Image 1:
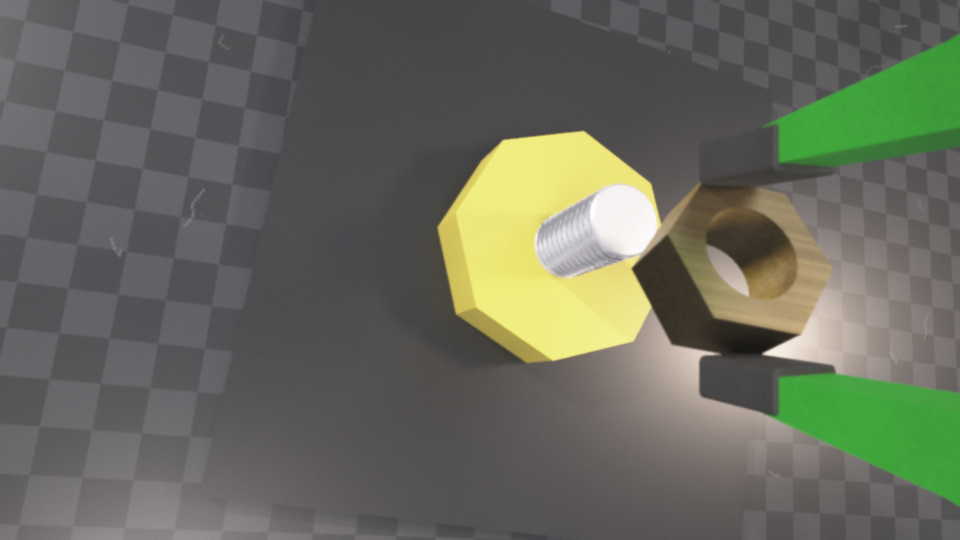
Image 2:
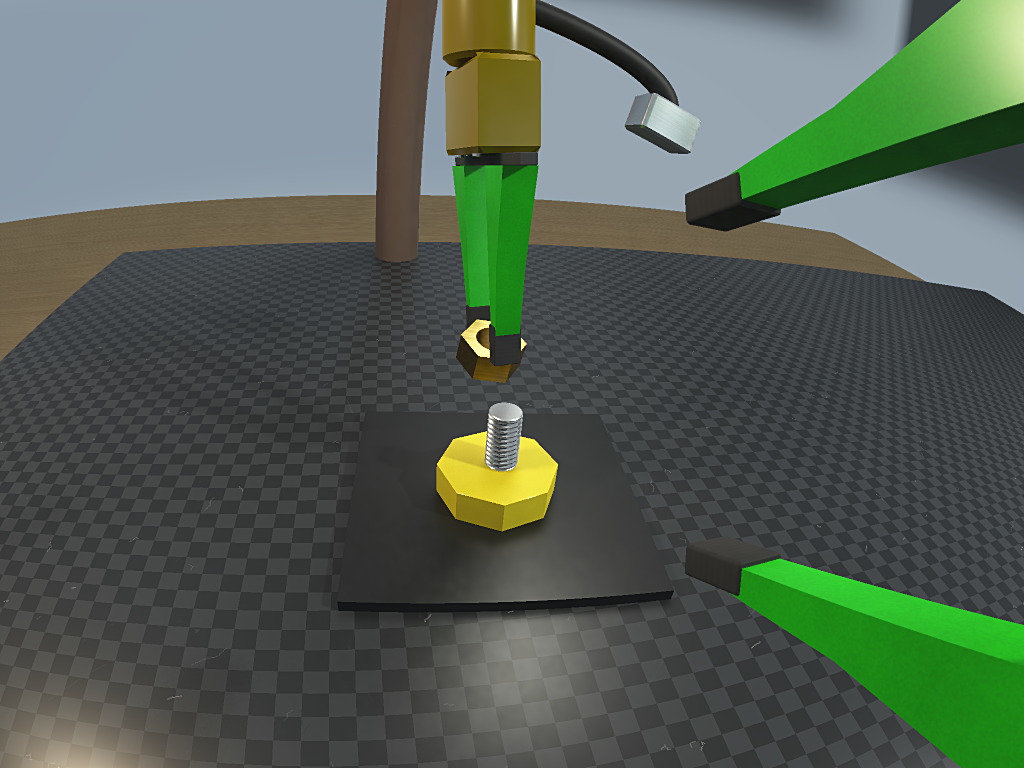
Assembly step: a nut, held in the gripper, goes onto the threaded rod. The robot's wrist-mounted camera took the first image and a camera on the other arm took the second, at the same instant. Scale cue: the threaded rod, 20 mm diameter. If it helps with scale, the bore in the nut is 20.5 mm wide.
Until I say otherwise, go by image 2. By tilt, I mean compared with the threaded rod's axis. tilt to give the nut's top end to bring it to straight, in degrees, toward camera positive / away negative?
-13°
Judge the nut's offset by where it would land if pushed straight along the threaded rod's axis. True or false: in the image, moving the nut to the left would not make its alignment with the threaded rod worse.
False
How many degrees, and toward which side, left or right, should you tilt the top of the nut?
9 degrees, left
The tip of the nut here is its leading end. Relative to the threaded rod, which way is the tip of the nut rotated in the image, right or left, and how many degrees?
Left, 9 degrees
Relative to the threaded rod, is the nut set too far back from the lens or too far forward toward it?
Too far back from the lens, 16.3 mm.
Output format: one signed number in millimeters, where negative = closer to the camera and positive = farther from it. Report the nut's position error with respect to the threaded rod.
16.3
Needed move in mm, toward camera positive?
16.3 mm
